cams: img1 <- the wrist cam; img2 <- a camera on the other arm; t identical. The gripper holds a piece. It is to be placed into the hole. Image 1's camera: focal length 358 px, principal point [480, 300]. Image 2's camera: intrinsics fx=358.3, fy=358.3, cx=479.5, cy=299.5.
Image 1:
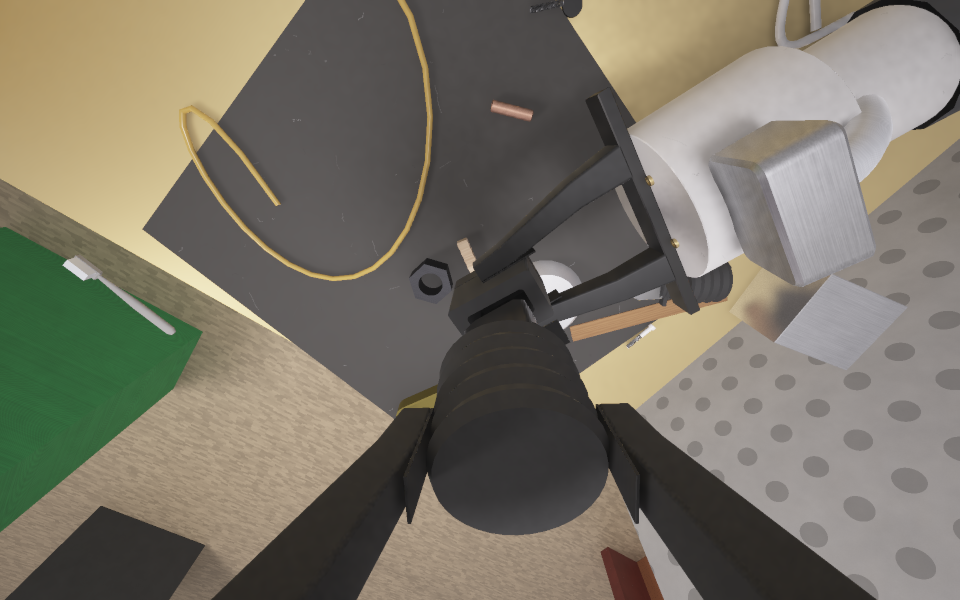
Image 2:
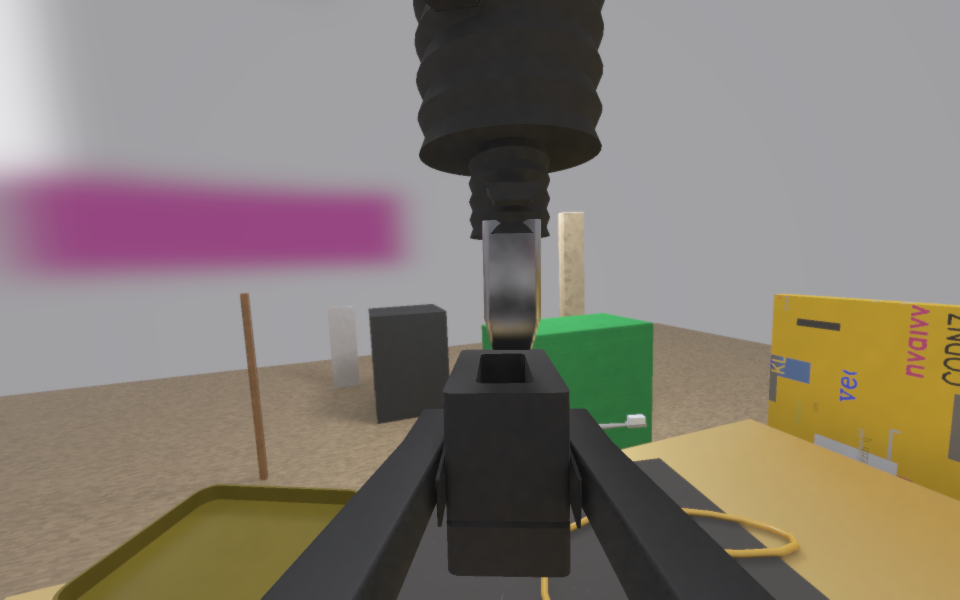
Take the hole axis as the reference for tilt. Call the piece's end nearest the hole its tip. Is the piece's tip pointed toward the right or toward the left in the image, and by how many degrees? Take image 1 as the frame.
Toward the left, 2°
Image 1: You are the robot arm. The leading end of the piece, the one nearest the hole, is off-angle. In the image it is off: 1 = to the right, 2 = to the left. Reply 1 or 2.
2
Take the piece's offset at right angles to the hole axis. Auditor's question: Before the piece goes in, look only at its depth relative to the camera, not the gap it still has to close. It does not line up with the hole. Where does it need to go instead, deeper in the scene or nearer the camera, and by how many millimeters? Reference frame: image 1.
Deeper in the scene, 1.8 mm
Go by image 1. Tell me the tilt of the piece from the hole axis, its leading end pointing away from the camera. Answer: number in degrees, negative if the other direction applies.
1
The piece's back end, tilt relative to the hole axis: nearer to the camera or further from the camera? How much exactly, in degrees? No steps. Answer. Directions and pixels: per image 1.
nearer, 1°
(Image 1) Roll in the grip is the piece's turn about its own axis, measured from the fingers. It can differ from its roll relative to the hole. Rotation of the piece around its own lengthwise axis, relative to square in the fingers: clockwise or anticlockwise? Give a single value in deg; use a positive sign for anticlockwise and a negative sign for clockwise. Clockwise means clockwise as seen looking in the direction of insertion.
28
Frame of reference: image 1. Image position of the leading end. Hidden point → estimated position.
[498, 318]
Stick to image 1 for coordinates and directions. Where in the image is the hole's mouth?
[500, 314]
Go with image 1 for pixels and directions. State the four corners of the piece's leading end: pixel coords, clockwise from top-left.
[472, 321], [514, 298], [525, 314], [483, 337]
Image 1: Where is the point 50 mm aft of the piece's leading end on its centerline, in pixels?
[507, 383]
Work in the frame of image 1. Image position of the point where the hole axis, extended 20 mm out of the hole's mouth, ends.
[501, 335]
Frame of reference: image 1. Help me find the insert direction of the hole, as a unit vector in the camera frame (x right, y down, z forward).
[0.03, -0.42, 0.91]
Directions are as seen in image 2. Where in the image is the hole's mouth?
[503, 366]
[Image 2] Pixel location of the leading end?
[510, 339]
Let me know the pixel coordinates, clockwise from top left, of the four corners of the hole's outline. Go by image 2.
[481, 353], [524, 353], [535, 383], [475, 383]
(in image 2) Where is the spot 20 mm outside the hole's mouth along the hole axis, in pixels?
[502, 294]
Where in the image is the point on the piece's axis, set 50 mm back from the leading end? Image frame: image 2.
[508, 151]
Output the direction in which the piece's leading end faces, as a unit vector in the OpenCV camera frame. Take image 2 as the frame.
[0.02, 0.99, 0.12]
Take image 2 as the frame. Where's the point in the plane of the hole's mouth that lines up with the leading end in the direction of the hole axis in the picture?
[510, 366]
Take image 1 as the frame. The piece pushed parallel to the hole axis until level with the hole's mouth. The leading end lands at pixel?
[498, 311]
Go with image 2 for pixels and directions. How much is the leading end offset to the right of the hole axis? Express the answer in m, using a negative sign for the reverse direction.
0.0020
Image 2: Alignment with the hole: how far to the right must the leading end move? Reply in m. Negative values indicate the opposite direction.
-0.0020
